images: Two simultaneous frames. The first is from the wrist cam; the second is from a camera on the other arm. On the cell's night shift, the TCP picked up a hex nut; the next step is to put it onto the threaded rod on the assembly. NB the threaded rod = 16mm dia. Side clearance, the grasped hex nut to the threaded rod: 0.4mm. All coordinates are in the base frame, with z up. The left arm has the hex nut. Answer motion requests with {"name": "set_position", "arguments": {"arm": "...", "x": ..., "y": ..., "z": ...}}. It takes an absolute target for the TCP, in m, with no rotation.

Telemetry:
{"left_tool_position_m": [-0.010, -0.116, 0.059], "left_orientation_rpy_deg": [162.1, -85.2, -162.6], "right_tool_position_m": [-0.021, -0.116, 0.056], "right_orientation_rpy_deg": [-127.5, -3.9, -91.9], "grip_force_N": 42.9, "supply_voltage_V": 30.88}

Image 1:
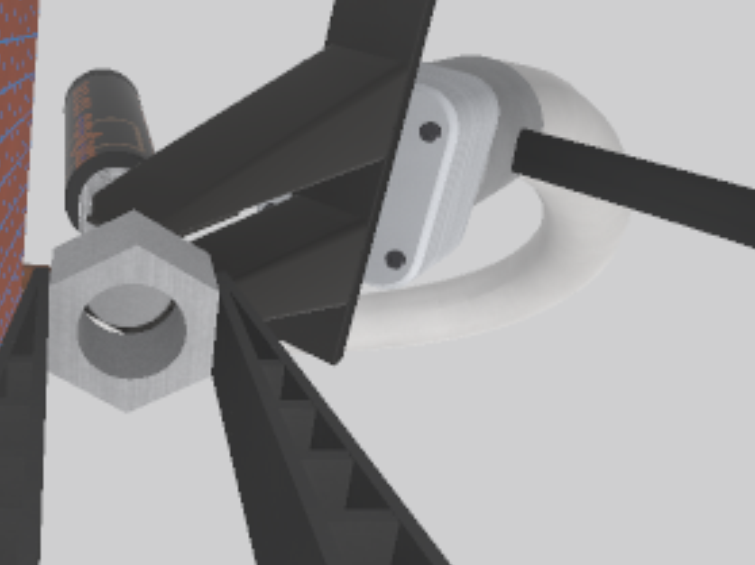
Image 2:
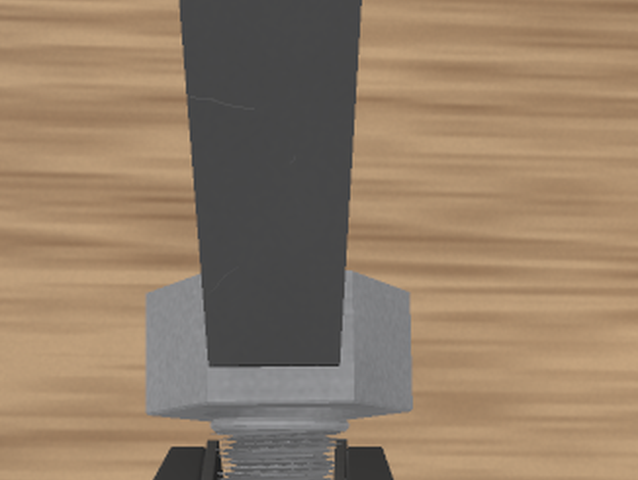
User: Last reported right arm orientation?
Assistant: [-127.5, -3.9, -91.9]

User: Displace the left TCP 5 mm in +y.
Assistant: {"name": "set_position", "arguments": {"arm": "left", "x": -0.010, "y": -0.111, "z": 0.059}}
